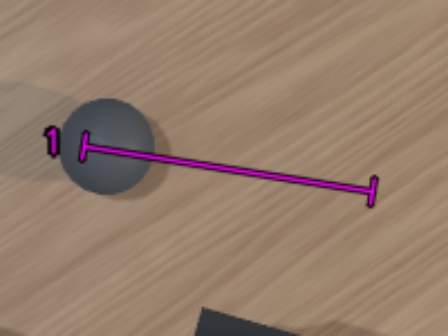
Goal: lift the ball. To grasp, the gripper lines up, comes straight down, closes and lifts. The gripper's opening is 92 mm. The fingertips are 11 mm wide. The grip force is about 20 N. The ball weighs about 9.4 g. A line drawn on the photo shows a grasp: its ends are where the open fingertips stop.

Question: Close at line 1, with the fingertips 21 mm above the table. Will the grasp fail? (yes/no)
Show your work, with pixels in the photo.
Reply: Open fingertips: (84, 146) and (372, 191)
Way in: a finger hits the ball at (83, 141).
Answer: yes
